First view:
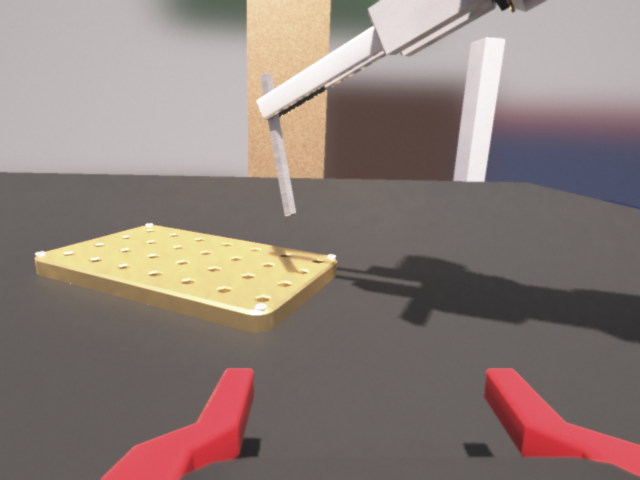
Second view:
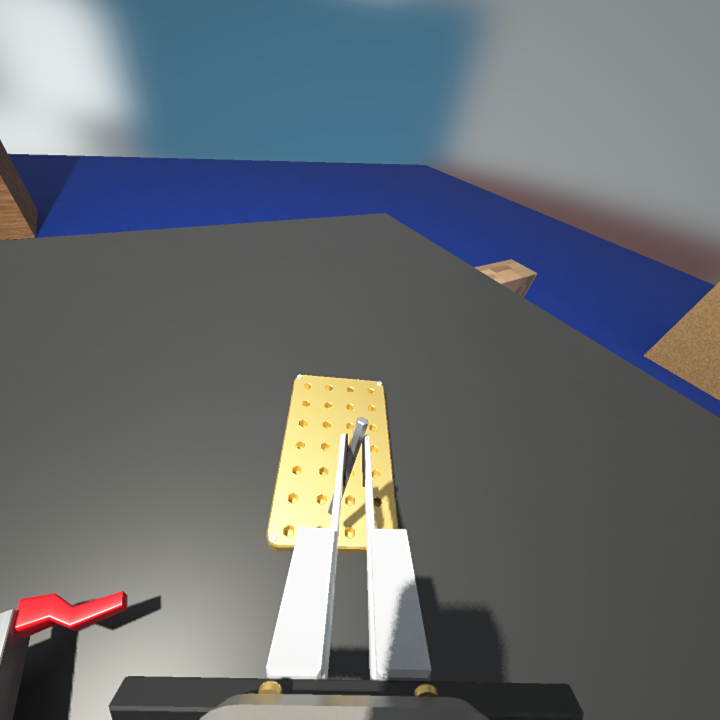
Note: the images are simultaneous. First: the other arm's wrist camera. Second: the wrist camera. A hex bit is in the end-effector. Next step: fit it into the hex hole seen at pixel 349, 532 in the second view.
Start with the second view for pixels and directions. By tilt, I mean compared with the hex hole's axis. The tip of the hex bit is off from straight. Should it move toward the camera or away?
away
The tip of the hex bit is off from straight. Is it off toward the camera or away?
toward
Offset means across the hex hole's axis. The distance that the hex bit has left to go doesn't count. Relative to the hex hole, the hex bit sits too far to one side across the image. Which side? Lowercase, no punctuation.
left
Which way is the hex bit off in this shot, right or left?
It's off to the left.
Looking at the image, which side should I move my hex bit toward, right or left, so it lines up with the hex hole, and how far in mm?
Right, 17 mm
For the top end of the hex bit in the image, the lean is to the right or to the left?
right
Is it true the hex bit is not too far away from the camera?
Yes
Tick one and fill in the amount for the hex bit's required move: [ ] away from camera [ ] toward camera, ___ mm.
Away from camera, 4 mm
